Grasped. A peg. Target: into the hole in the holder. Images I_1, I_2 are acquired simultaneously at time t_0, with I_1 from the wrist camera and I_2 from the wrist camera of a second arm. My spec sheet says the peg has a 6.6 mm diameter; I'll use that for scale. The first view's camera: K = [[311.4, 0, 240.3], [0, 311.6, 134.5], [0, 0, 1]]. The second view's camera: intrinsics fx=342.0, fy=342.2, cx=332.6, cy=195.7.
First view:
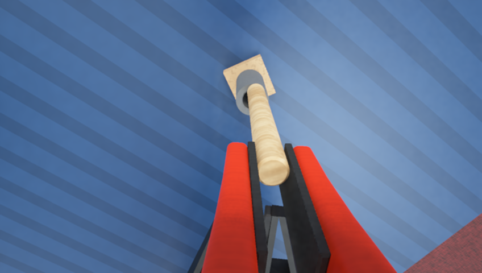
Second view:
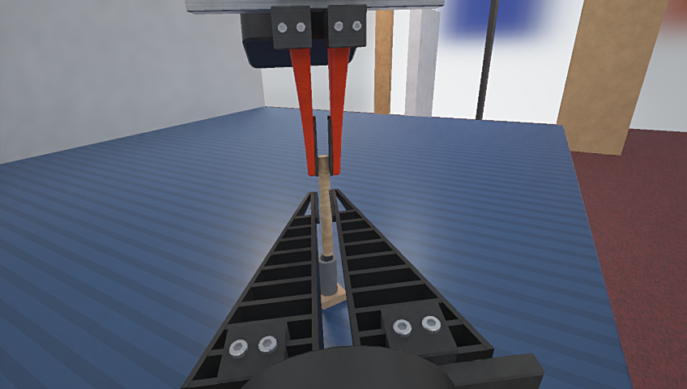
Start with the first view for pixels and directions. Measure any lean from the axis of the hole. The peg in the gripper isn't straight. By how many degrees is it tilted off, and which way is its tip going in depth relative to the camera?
3°, tip away from the camera
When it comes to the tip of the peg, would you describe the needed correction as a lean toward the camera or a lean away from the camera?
Toward
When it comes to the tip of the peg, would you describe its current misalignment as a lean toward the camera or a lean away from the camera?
Away
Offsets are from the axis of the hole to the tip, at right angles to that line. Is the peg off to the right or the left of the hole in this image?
The right
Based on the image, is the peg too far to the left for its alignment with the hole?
No
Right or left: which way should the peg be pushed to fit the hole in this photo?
It should be pushed to the left.
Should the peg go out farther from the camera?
Yes
